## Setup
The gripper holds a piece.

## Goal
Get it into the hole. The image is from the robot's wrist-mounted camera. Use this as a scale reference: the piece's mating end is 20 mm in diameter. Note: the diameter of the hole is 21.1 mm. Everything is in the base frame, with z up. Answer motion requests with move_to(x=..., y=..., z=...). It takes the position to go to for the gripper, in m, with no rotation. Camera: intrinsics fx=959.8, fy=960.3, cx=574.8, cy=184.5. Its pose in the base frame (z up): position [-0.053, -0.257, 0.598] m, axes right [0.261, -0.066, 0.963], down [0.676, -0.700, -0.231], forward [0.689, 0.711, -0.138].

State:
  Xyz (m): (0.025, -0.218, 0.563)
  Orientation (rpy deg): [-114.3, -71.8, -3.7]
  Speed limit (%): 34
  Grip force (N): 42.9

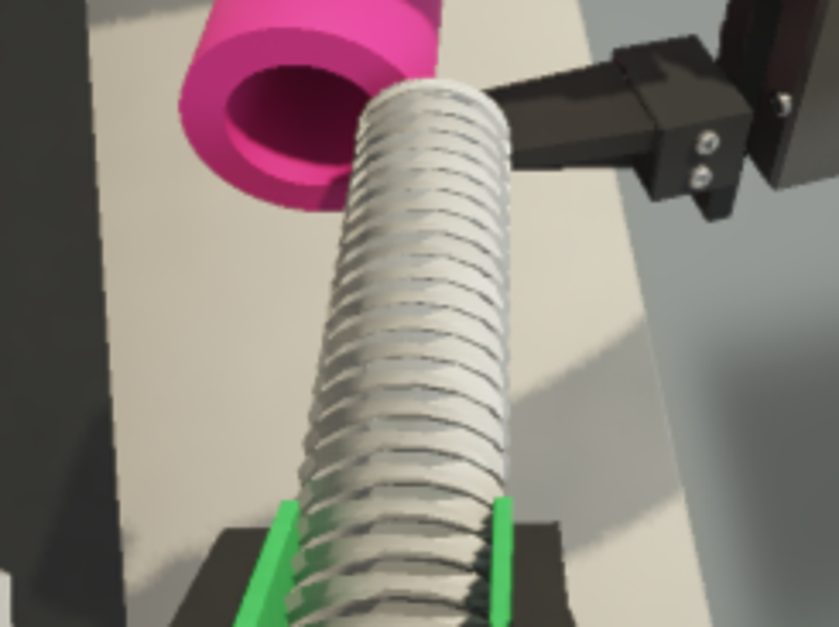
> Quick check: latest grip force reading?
42.9 N
